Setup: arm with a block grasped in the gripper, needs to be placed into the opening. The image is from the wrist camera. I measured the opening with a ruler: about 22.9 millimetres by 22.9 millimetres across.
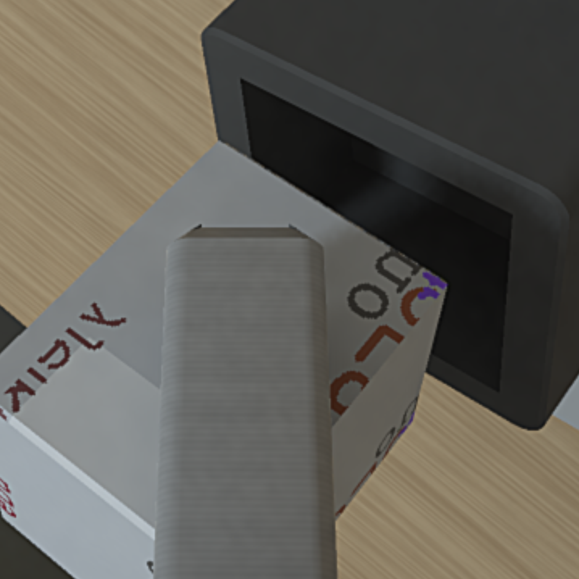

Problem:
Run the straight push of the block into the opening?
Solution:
No. Tilt the block's tail end 2 deg further from the camera, pivoting on its leading end. Twist it 7 deg anticlockwise, as seen from its tail end. Move the block 1.4 mm further from the camera. Then slide it straight in.

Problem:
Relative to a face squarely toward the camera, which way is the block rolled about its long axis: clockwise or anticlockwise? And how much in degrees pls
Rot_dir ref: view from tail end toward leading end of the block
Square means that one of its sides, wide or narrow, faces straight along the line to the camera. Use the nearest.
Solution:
18 deg anticlockwise

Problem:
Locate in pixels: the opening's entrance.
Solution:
[372, 239]

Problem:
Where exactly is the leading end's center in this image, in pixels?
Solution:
[321, 282]

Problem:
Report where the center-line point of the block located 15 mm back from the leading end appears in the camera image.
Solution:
[191, 429]

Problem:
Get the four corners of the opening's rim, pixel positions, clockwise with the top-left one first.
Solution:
[239, 77], [512, 214], [499, 393], [265, 258]

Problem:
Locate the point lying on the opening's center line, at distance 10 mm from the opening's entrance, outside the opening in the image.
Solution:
[294, 332]

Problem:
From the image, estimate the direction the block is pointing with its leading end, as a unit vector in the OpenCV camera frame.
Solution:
[0.63, -0.58, 0.52]

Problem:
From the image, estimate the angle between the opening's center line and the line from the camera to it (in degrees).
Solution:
62

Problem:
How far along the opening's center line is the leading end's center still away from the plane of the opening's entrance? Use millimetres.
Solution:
6.2 mm

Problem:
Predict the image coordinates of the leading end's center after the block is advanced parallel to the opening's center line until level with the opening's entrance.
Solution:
[370, 224]
